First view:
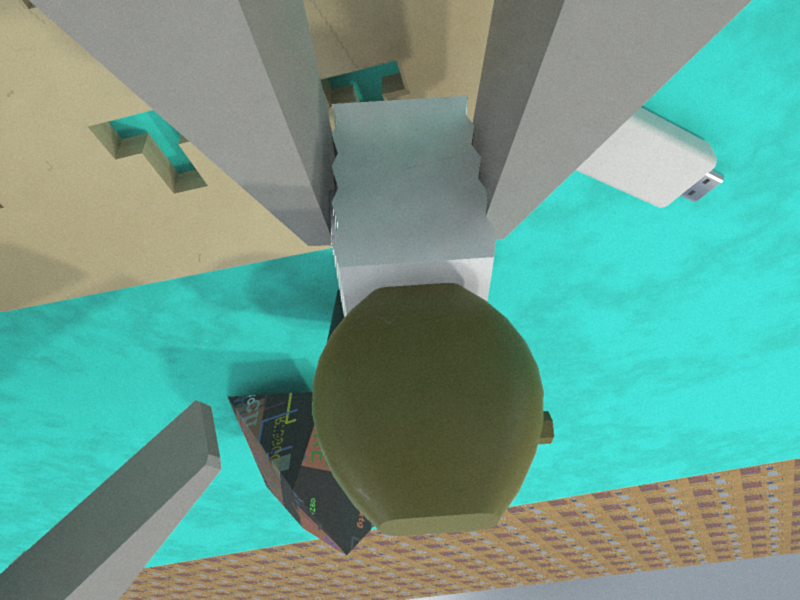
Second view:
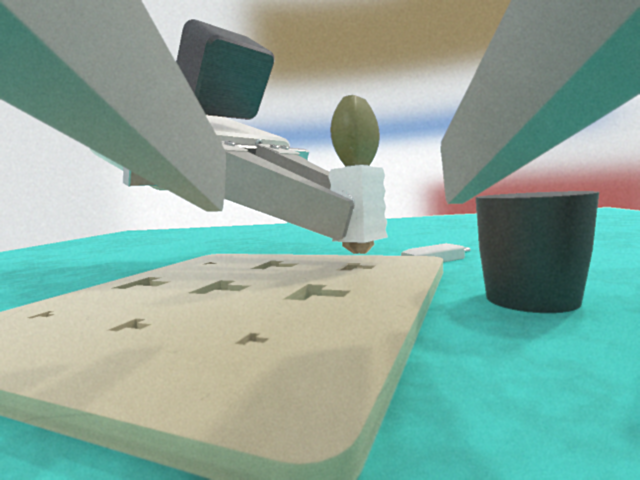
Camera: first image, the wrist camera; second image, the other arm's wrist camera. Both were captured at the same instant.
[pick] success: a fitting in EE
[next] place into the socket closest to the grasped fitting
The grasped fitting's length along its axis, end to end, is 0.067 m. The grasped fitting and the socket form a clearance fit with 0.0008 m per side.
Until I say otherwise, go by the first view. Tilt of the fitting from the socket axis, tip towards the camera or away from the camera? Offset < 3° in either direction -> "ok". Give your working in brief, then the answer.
If it were straight, the fitting would be seen about 38° from end-on
It's seen about 38° from end-on
Its tail end leans 38 - 38 = 0°
Final answer: ok
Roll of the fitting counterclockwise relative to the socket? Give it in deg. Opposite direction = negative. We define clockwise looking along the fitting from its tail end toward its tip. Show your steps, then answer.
Across its tip, its midline runs from (384, 119) to (412, 117)
Matched to the socket, that would run from (385, 121) to (412, 114)
So it's rolled about 13° clockwise
Final answer: -13
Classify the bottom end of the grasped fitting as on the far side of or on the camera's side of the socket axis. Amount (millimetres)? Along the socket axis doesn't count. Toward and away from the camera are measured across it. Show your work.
The first view: tip at (398, 118), socket at (369, 105)
The second view: tip at (360, 253), socket at (357, 266)
Let g be the gap along the axis, d the offset away from the first view's camera, and s the offset to the right in the first view
s ≈ 5.0 mm
In the first view it looks 2.0 mm out along the axis: 0.6 g + 0.8 d - 0.03 s = 2.0
In the second view it looks 5.9 mm out along the axis: 0.98 g - 0.12 d + 0.18 s = 5.9
Solving: g = 5.0 mm, d = -1.0 mm
Final answer: Camera's side, 1.0 mm
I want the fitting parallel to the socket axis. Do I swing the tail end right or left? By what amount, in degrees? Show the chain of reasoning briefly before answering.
Tip at (398, 118)
50 mm back along its center line: (425, 381)
If it were straight, that would be at (409, 384)
The difference has a component of 15.6 px right
At about 8.28 px/mm, that's 15.6 / 8.28 = 1.9 mm
Its tail end leans asin(1.9 / 50) = 2° that way, so its tip points left
Final answer: Left, 2°
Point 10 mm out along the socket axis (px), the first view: (368, 144)
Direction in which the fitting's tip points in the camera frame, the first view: [-0.06, -0.81, 0.59]
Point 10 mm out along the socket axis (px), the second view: (356, 244)
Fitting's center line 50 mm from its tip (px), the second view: (356, 138)
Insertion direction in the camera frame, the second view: [0.06, 0.99, 0.14]
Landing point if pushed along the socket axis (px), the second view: (361, 264)
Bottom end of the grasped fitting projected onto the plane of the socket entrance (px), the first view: (397, 99)
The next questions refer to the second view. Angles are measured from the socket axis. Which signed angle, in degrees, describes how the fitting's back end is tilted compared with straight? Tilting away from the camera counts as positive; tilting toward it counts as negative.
+2°
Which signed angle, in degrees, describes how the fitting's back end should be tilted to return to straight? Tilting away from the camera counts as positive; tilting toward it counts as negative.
-2°
